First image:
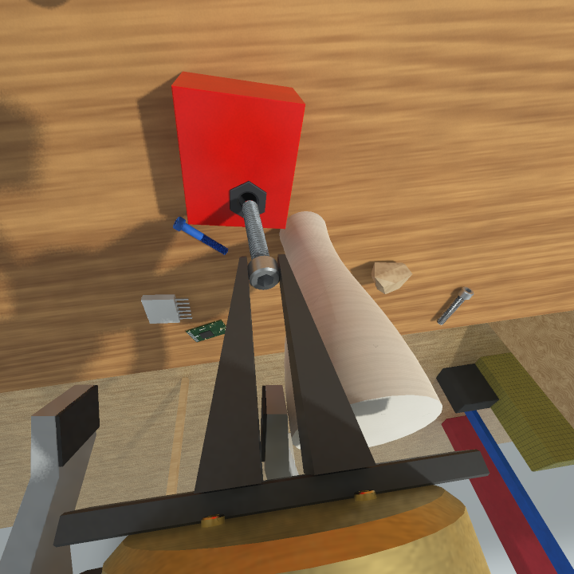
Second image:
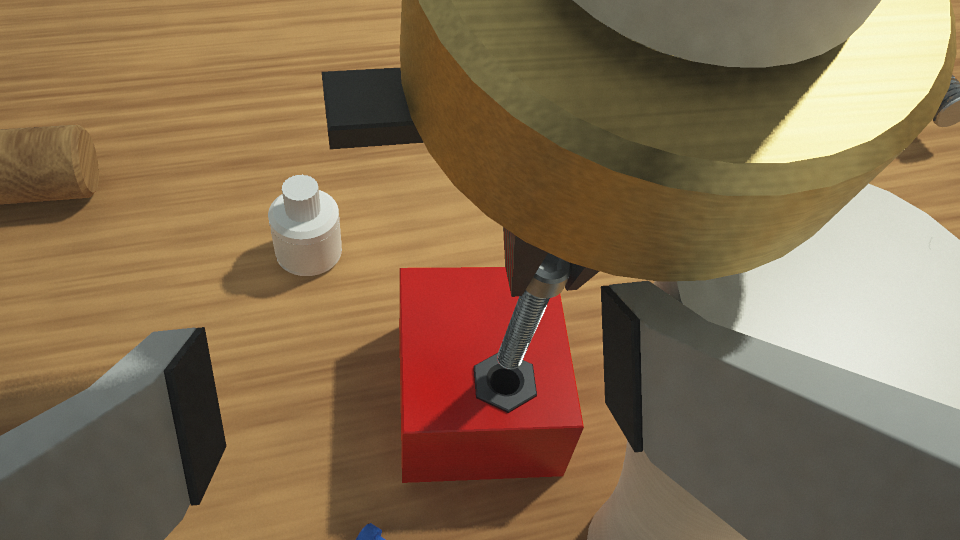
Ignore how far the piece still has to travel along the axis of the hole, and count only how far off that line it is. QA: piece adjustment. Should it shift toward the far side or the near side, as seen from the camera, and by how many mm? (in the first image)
Far side, 2 mm
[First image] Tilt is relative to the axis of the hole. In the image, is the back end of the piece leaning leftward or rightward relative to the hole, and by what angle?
Rightward, 4°
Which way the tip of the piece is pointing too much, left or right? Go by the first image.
It points too much to the left.
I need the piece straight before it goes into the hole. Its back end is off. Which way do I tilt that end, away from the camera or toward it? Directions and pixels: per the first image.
Toward the camera.
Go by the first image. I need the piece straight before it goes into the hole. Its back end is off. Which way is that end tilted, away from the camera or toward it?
Away from the camera.
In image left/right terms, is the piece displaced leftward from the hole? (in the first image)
No
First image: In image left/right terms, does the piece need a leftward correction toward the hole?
Yes
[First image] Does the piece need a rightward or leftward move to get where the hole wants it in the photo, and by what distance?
Leftward, 1 mm
